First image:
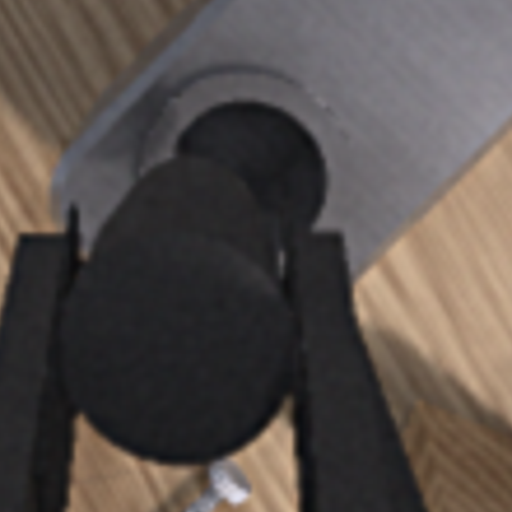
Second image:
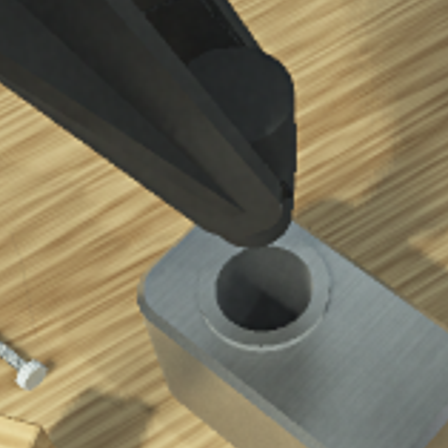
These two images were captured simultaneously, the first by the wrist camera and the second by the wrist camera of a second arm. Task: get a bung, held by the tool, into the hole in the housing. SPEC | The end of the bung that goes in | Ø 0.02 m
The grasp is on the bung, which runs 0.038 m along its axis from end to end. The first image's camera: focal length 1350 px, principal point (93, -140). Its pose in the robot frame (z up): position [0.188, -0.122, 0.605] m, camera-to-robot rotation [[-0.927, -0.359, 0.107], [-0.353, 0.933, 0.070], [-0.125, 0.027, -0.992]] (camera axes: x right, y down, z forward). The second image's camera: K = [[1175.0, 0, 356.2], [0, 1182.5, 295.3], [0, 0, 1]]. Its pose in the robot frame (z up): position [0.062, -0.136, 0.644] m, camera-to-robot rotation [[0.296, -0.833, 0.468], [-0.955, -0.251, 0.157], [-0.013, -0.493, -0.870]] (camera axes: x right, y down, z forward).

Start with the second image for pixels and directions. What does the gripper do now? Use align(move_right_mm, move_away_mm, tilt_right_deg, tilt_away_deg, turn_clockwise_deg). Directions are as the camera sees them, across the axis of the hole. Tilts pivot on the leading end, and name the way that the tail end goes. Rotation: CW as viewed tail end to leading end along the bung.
align(0.0, -6.4, 0, 1, 0)
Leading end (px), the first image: (190, 225)
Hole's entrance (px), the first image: (246, 179)
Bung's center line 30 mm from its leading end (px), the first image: (179, 318)
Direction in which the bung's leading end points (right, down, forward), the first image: [0.11, -0.03, 0.99]
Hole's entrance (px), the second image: (264, 287)
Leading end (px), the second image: (252, 213)
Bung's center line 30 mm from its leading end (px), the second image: (237, 121)
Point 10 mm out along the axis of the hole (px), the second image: (260, 262)
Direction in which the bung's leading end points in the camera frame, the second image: [0.01, 0.48, 0.88]
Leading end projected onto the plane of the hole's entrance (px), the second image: (260, 262)
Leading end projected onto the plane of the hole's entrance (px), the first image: (198, 183)
